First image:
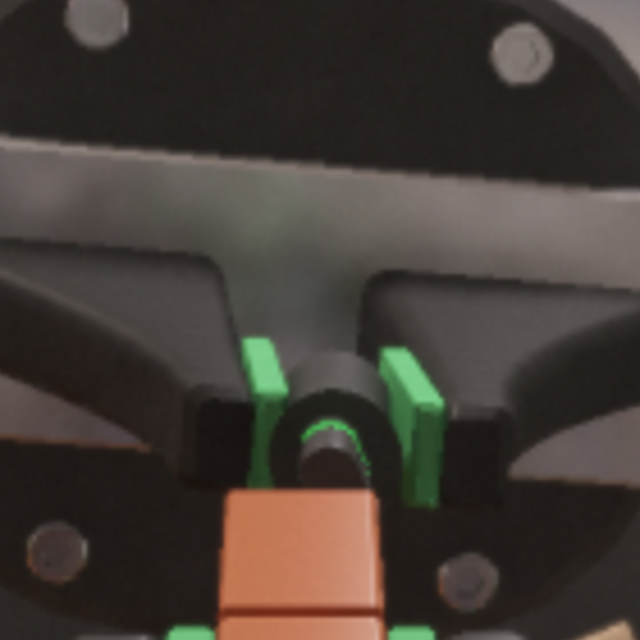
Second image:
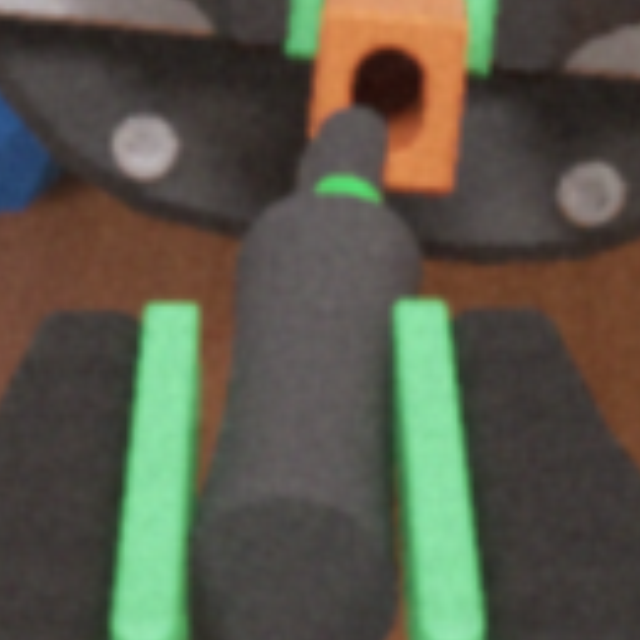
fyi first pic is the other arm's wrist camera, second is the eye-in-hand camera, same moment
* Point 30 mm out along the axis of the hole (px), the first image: [301, 334]
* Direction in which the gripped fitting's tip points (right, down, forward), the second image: [0.09, -0.41, 0.91]
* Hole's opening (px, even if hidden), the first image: [301, 569]
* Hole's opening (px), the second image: [387, 102]
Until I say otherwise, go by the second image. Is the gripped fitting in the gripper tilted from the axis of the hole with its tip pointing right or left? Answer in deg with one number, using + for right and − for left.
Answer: 2.3
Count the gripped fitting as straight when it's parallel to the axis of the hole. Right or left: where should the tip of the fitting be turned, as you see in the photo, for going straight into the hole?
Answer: left
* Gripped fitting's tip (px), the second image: [345, 150]
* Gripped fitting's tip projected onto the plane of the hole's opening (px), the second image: [349, 107]
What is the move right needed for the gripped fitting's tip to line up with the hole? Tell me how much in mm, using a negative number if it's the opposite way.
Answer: 1.7
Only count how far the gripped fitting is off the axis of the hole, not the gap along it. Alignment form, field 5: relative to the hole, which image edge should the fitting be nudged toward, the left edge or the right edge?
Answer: Right edge
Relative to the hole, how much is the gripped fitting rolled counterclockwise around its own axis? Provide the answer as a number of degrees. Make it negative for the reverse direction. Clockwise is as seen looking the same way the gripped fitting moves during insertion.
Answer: -22.0
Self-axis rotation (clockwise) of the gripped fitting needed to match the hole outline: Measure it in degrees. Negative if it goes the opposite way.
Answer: -22.0
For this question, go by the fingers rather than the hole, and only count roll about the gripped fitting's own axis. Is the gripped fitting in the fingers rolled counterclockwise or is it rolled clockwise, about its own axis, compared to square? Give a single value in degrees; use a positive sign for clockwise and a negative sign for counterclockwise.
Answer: 26.8
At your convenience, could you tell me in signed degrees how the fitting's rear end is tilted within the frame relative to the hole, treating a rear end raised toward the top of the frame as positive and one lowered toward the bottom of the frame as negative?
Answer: -15.5°
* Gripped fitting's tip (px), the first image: [335, 490]
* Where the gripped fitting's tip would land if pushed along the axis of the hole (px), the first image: [338, 577]
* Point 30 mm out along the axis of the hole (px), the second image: [381, 266]
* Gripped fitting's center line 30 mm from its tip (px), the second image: [286, 580]
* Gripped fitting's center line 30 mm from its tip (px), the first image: [335, 413]
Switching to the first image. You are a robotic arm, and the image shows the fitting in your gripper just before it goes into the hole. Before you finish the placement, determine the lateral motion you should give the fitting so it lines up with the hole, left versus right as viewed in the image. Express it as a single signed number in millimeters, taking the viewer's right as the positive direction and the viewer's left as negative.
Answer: -1.7 mm
